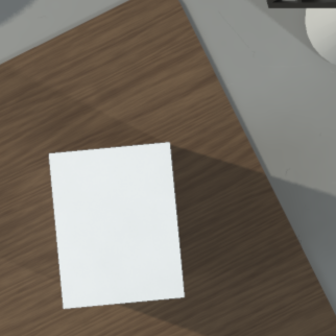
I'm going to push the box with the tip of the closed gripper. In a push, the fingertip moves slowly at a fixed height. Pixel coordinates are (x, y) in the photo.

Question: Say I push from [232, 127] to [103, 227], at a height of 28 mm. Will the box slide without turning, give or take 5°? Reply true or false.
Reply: false
